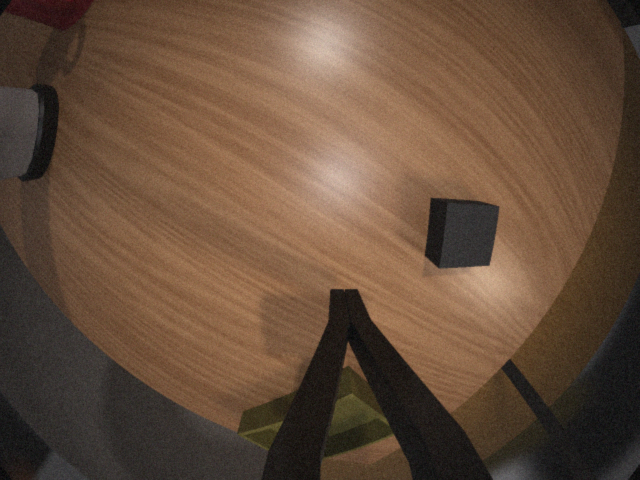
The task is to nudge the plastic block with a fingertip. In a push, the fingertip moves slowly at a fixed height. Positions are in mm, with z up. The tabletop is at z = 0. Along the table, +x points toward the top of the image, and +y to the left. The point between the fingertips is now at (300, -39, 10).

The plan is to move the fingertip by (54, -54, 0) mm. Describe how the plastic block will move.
It slides, and turns clockwise by about 30° (seen from above).
